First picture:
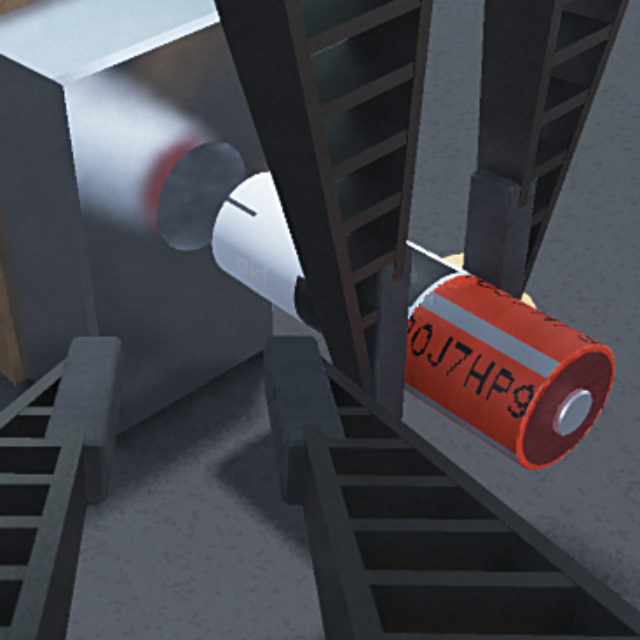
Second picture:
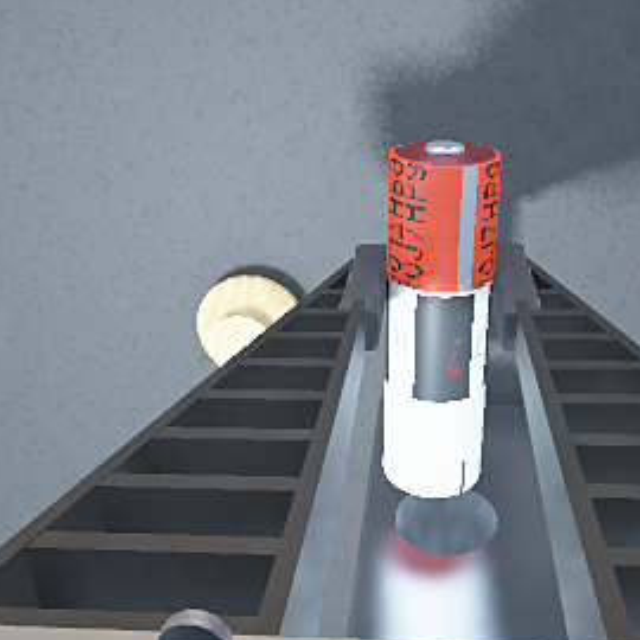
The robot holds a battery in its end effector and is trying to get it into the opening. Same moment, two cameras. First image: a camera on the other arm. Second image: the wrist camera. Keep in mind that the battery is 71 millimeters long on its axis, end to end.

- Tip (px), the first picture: x=254, y=224
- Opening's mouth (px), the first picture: x=202, y=197
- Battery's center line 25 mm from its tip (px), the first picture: x=348, y=279
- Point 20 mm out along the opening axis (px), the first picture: x=274, y=235
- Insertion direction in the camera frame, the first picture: [-0.59, -0.43, 0.69]
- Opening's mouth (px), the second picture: x=445, y=517
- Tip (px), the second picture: x=431, y=466
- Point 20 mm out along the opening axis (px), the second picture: x=445, y=440
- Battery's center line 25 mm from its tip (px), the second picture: x=435, y=365
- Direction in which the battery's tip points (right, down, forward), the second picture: [-0.01, 0.94, 0.34]
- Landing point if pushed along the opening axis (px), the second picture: x=431, y=509
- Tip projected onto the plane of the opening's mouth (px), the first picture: x=215, y=202
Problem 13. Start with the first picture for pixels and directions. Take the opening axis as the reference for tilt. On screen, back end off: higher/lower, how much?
Lower, 2°
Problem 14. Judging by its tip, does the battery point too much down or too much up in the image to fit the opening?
up
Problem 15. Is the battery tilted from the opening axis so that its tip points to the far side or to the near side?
Far side
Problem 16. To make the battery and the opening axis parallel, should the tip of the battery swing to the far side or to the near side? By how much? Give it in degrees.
2° to the near side
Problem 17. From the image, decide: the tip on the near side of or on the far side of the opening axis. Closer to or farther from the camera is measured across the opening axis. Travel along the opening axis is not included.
Far side
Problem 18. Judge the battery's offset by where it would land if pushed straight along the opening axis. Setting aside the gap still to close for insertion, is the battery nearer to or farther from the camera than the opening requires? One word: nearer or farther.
farther
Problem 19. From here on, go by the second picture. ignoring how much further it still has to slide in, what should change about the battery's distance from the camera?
make it closer
